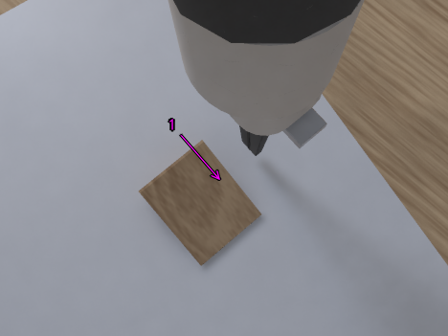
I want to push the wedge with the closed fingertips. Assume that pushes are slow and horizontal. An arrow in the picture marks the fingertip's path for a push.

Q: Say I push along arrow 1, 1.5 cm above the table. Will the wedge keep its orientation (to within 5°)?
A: No
